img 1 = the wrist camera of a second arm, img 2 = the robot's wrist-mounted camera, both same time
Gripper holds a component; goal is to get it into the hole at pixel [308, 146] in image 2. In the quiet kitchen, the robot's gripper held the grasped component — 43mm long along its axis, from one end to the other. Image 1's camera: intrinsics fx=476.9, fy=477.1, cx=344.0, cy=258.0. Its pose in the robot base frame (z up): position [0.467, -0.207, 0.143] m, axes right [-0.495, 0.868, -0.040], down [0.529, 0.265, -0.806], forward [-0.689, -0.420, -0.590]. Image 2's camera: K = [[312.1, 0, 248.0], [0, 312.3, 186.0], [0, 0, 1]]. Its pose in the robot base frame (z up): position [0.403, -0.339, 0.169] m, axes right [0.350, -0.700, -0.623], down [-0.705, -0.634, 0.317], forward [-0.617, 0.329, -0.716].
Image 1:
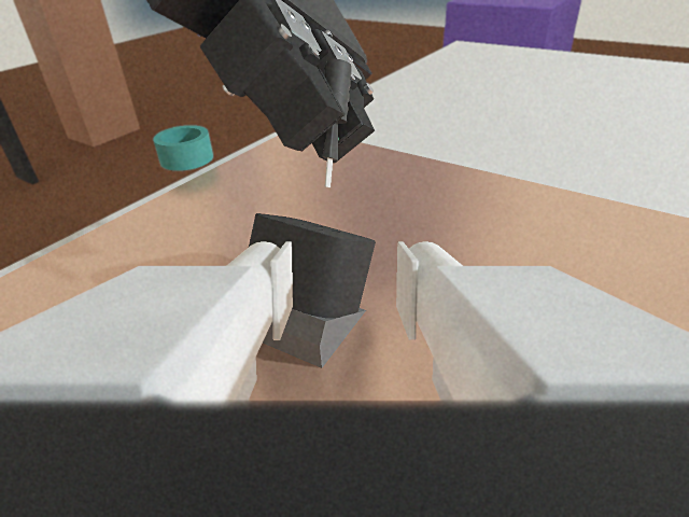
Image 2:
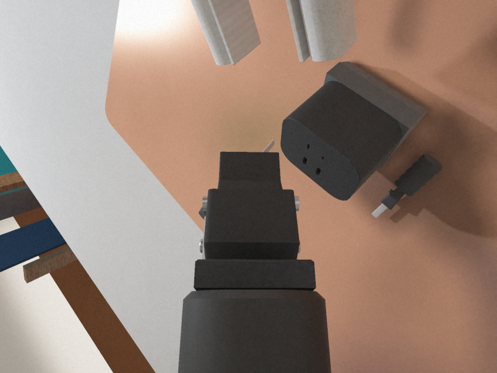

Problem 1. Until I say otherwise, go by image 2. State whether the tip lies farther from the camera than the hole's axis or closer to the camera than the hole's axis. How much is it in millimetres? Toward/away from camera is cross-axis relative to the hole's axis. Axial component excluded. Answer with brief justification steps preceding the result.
Image 2: tip at (273, 141), hole at (308, 146)
Image 1: tip at (327, 187), hole at (320, 229)
Let g be the gap along the axis, d the offset away from image 2's camera, and s the offset downward in image 2
s ≈ -11.9 mm
In image 2 it looks 9.0 mm out along the axis: 0.88 g + 0.48 d + 0.02 s = 9.0
In image 1 it looks -1.0 mm across the axis (right is positive): 0.75 d - 0.66 s = -1.0
Solving: g = 16.9 mm, d = -11.8 mm
Answer: 11.8 mm closer
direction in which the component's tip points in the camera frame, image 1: [-0.10, 0.99, 0.08]
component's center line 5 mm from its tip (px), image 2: (266, 150)
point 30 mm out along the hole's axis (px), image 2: (263, 187)
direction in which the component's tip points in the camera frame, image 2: [0.60, -0.72, 0.33]
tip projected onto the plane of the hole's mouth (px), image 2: (300, 118)
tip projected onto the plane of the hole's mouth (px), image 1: (316, 232)
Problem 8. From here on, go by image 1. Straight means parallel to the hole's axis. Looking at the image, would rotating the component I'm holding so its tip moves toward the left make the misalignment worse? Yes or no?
No
